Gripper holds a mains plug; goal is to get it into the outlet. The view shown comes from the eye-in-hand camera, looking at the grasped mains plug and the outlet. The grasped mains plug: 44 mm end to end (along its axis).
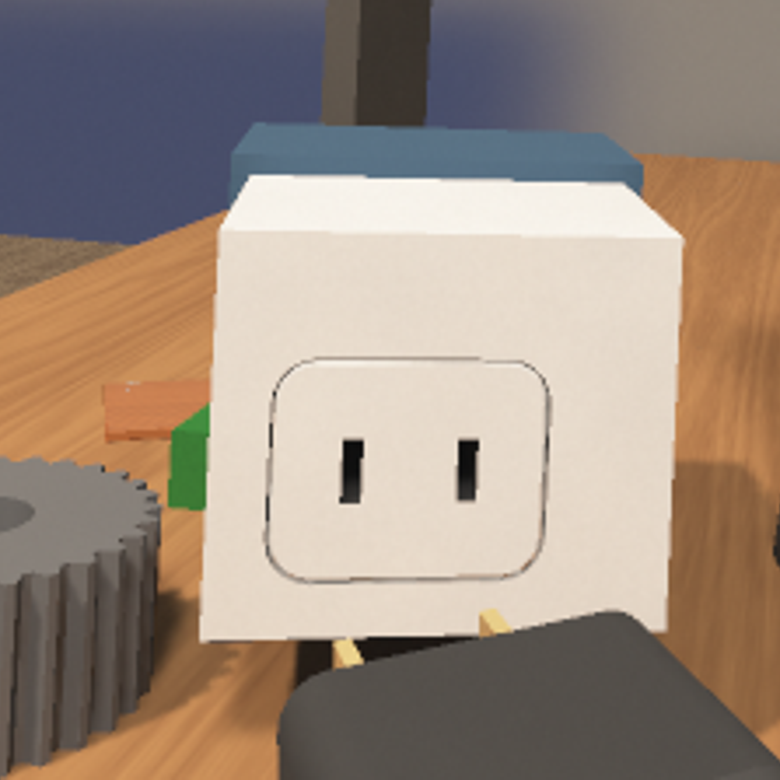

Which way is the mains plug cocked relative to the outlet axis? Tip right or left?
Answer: Left

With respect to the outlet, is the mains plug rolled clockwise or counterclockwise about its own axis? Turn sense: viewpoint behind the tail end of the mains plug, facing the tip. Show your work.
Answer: Across its tip, its midline runs from (333,678) to (495,642)
Matched to the outlet, that would run from (333,670) to (495,649)
So it's rolled about 5° counterclockwise
Answer: Counterclockwise

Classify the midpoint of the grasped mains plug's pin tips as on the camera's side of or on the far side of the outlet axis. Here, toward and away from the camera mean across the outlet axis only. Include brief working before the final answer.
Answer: Tip at (416,660), outlet at (409,471)
Gap along the axis ≈ 37.7 mm
Pushed straight in, it lands at (407,500)
Its miss has a component of 28.8 px away from the camera
Scale that way ≈ 9.02 px/mm
Offset = 28.8 / 9.02 = 3.2 mm
Answer: Far side
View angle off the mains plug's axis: 27°
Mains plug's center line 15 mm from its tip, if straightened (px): (421,753)
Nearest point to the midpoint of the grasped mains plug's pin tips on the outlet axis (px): (419,622)
